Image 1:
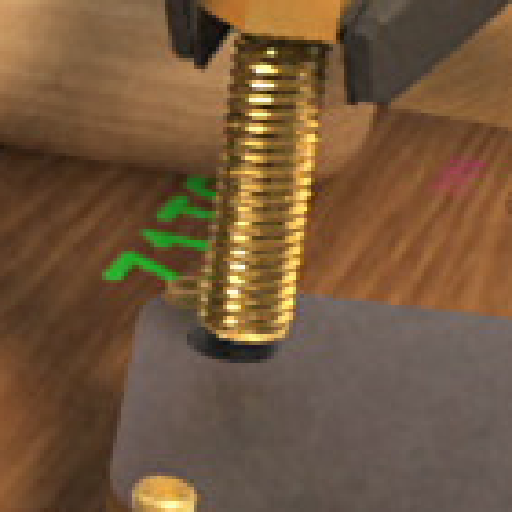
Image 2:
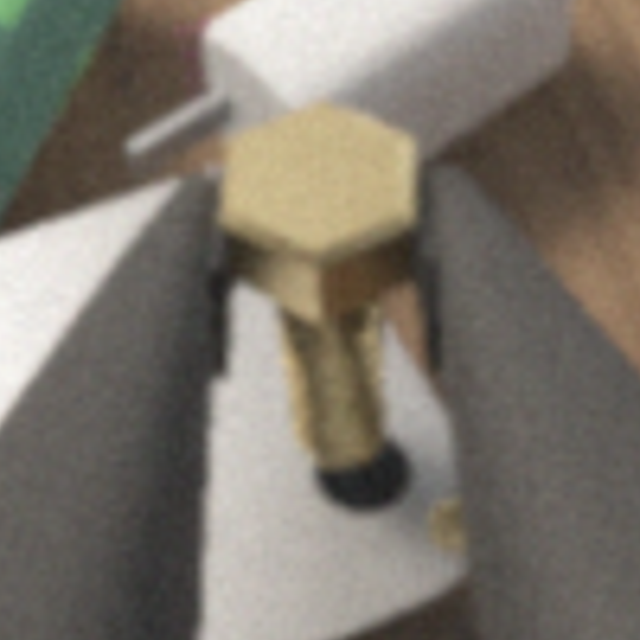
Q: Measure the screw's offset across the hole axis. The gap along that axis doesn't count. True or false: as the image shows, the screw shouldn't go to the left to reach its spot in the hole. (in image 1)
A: False
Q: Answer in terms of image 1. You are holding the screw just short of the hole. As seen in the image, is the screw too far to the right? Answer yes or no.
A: Yes
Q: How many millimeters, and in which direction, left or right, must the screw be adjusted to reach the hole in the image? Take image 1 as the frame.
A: 0.8 mm, left
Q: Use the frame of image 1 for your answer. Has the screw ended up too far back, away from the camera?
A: No
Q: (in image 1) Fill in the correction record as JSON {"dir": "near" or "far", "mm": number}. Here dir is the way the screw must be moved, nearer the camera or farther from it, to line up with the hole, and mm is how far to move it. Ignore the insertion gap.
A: {"dir": "far", "mm": 3.9}
